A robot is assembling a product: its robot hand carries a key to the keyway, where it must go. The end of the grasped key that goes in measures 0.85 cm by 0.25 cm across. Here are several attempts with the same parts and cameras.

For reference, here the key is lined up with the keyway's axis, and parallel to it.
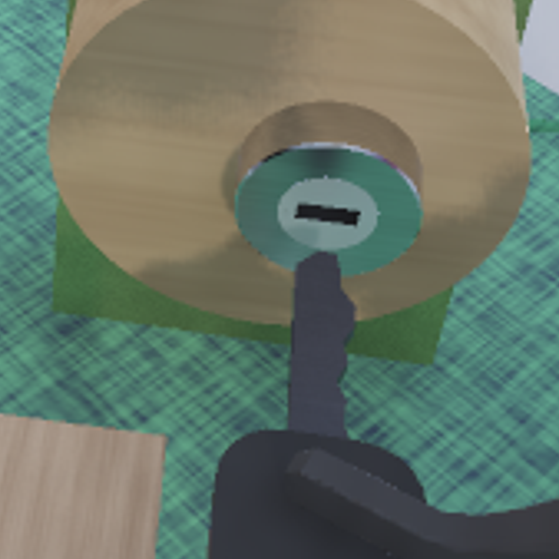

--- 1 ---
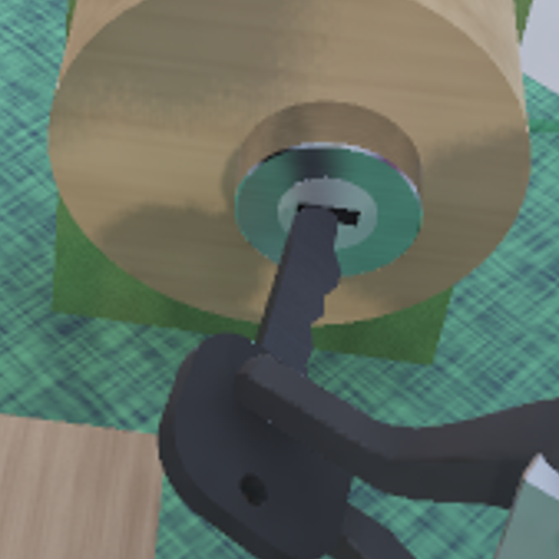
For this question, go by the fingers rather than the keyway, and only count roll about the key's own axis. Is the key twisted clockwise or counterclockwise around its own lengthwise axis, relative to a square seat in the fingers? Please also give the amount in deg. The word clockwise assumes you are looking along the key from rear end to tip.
Clockwise, 30.6°

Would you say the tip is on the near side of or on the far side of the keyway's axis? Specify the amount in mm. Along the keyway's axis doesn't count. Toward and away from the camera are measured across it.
0.0 mm

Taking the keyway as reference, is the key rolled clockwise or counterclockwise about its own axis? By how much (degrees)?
Clockwise, 30.9°

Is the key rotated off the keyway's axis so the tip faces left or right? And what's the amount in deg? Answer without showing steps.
Right, 9.4°
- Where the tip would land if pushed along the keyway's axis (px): [325, 213]
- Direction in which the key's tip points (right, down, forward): [0.31, -0.52, 0.80]

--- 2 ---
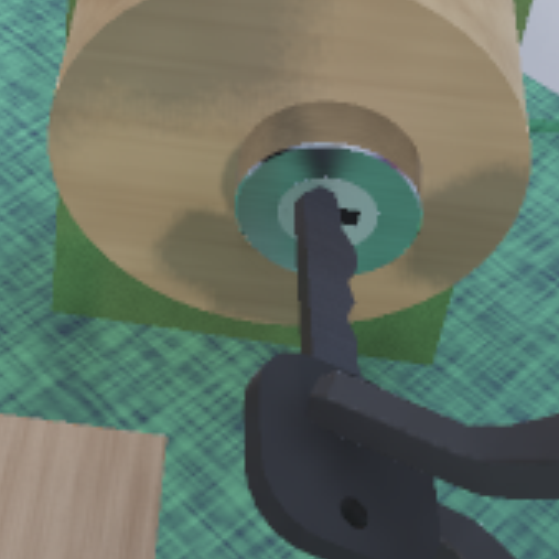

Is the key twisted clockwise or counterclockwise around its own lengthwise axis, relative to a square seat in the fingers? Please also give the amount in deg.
Clockwise, 26.8°

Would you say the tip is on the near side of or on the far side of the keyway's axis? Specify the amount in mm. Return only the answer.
Near side, 5.8 mm

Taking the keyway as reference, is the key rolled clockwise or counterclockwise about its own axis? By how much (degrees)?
Clockwise, 26.8°

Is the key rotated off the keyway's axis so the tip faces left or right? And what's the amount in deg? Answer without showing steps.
Left, 4.2°
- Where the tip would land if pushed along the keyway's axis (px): [323, 184]
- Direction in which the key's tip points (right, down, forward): [0.07, -0.62, 0.78]

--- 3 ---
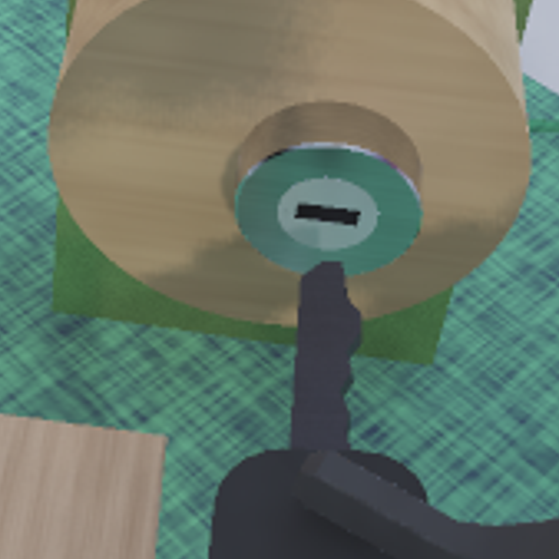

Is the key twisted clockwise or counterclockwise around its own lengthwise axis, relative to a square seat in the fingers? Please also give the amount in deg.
Counterclockwise, 17.4°

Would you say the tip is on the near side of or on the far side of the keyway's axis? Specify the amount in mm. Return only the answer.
Near side, 1.3 mm

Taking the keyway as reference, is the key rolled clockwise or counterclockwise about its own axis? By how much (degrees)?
Counterclockwise, 12.2°

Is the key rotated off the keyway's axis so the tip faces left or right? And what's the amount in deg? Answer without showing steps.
Right, 0.8°
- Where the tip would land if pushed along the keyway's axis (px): [334, 207]
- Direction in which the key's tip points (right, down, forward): [0.16, -0.60, 0.78]

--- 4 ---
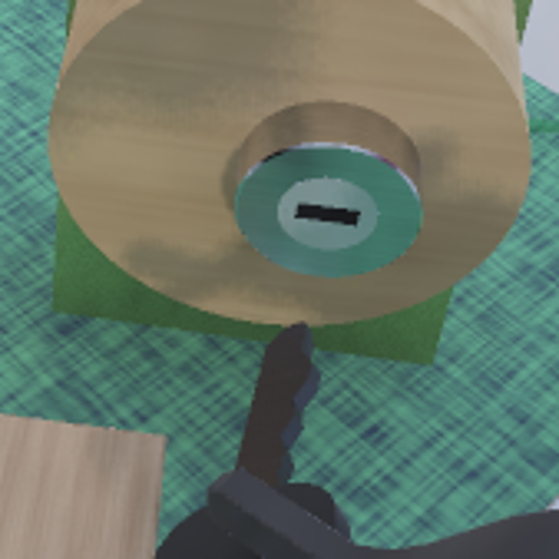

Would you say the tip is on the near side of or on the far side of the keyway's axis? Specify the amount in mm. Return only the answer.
Far side, 5.5 mm

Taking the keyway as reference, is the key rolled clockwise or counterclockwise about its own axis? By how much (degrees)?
Counterclockwise, 37.1°

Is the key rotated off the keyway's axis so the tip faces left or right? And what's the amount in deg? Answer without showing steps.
Right, 7.1°
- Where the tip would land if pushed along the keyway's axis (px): [304, 239]
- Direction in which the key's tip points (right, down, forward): [0.27, -0.48, 0.83]

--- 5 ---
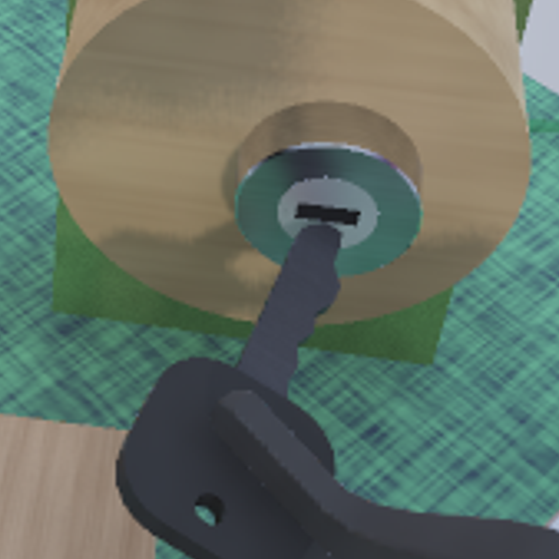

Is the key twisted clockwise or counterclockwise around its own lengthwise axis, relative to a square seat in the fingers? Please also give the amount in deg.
Clockwise, 4.0°

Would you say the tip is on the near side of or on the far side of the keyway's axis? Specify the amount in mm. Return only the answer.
Far side, 2.8 mm

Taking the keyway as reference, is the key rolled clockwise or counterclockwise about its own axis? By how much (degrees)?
Clockwise, 16.7°

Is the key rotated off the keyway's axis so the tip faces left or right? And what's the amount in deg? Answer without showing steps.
Right, 15.8°
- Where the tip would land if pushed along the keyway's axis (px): [331, 227]
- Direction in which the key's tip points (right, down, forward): [0.41, -0.54, 0.73]

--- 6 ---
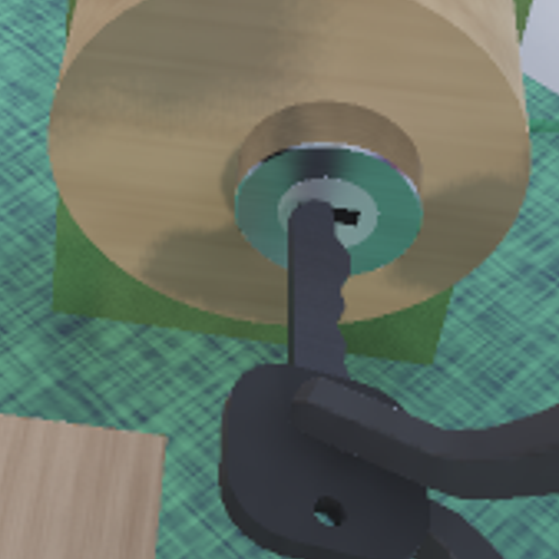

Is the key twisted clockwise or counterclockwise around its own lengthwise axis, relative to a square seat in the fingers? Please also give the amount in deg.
Clockwise, 11.4°

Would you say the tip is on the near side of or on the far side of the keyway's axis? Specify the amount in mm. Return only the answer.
Near side, 1.6 mm

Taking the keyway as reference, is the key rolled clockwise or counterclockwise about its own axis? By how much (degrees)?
Clockwise, 11.4°

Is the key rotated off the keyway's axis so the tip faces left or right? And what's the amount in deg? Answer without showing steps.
Left, 2.2°
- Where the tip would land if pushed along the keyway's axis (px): [318, 205]
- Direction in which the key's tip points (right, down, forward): [0.10, -0.60, 0.79]

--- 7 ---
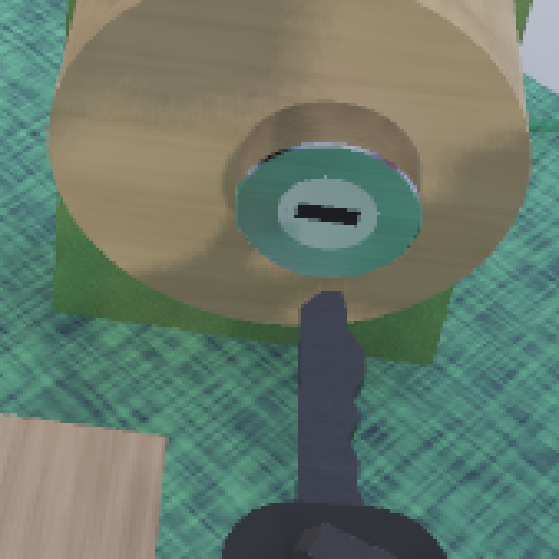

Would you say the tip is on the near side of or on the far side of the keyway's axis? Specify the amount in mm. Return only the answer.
Near side, 7.4 mm

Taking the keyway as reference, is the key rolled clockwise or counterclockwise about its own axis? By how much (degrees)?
Counterclockwise, 5.4°

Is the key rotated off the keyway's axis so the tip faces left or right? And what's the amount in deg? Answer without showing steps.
Left, 1.5°
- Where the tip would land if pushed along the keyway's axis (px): [334, 177]
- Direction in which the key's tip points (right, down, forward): [0.11, -0.63, 0.76]
